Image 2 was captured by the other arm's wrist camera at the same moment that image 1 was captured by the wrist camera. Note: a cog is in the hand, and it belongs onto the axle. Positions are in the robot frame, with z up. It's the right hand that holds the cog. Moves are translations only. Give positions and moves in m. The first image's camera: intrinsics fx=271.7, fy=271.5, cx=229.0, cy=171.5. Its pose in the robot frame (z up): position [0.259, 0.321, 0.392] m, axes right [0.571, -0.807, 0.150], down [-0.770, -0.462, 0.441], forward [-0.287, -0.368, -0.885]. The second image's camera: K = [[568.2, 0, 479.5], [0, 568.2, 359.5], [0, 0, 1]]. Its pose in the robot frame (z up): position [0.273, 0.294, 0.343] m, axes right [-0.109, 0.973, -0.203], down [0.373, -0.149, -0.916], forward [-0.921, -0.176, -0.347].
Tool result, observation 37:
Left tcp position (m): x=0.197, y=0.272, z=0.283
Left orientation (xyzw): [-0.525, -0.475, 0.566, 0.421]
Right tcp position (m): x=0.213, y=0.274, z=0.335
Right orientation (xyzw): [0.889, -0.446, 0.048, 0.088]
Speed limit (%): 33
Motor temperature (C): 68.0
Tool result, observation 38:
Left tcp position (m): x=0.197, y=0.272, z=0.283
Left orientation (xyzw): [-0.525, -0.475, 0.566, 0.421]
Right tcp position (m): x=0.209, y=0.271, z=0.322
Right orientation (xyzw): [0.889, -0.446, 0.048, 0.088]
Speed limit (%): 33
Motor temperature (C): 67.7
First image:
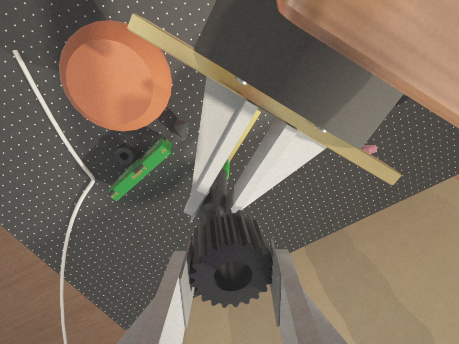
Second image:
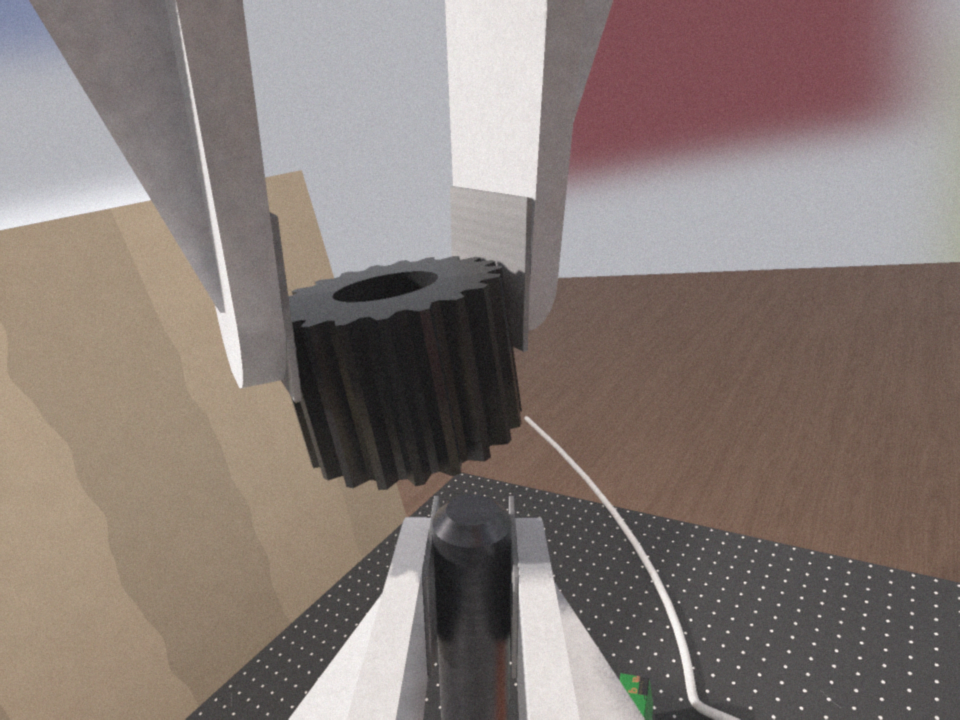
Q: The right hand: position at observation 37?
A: x=0.213, y=0.274, z=0.335
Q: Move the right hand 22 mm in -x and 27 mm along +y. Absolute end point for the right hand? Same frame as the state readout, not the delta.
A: x=0.187, y=0.298, z=0.322
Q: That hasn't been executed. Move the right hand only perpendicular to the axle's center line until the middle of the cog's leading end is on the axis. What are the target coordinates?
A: x=0.206, y=0.277, z=0.321
